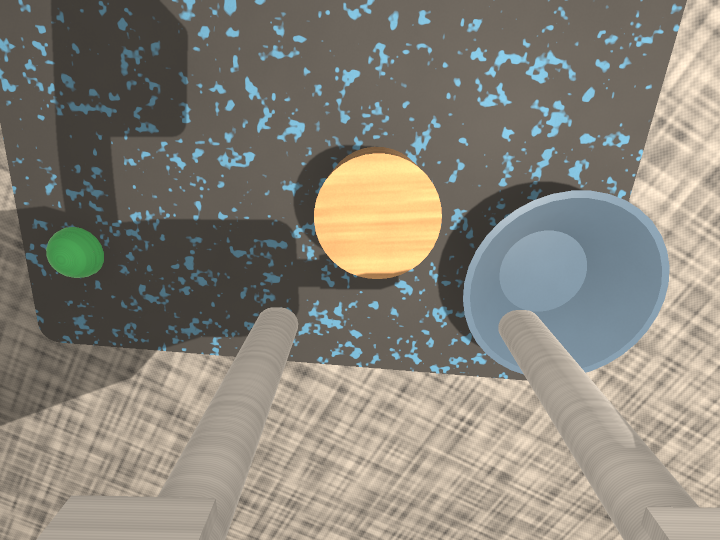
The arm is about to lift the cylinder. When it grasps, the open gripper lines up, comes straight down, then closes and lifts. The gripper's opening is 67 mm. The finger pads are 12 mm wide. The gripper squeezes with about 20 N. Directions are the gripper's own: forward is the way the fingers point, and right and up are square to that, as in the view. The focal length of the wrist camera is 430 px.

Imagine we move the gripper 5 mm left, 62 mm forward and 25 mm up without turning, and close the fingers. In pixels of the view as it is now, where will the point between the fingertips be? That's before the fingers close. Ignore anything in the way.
[380, 212]

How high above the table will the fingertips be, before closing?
42 mm

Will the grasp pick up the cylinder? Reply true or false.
true

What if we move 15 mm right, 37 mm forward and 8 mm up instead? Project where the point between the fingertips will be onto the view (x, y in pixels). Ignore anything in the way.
[428, 266]

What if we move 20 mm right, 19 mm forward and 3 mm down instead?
[446, 309]

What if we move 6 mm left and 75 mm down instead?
[375, 495]

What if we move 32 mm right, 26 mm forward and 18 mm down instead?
[471, 337]
